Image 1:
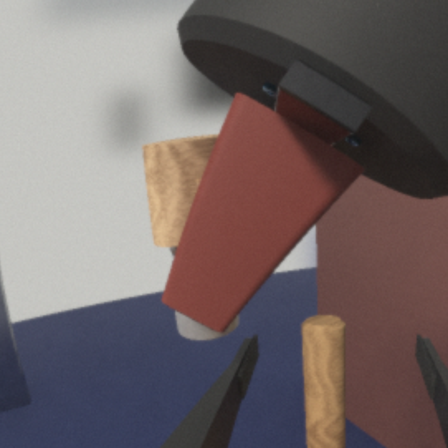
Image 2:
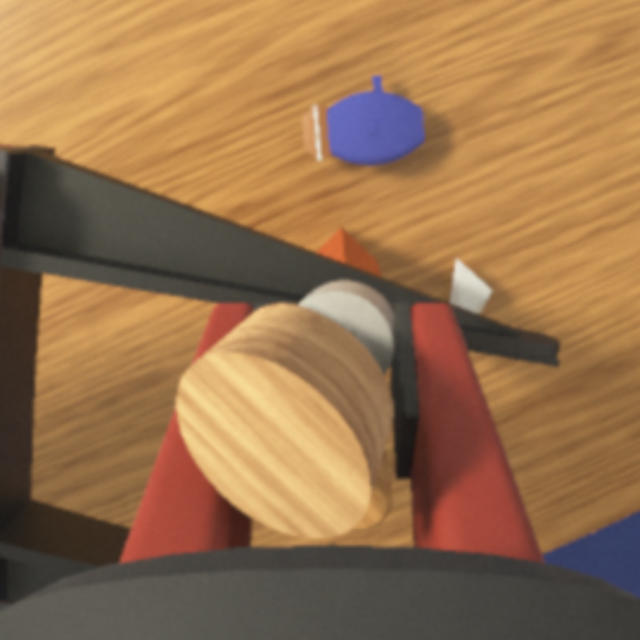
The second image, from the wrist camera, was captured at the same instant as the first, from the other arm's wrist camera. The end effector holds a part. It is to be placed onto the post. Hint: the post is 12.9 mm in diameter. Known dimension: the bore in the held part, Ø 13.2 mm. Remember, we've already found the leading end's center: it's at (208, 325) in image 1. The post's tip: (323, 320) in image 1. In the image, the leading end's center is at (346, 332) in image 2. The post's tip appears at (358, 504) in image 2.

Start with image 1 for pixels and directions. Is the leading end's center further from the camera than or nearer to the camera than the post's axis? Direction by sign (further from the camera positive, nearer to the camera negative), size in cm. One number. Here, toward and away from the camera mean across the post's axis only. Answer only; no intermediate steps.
-0.2
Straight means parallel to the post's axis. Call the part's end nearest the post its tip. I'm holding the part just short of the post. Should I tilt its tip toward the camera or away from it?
Toward the camera.
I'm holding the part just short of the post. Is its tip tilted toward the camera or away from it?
Away from the camera.
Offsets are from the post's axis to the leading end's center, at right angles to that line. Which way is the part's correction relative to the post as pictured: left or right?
Right
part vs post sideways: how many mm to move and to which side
33 mm, right
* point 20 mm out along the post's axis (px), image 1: (322, 252)
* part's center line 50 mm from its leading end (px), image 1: (189, 145)
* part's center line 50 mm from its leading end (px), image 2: (275, 443)
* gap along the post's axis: 0.2 cm
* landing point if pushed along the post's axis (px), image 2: (345, 329)
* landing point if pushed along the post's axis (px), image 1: (209, 330)
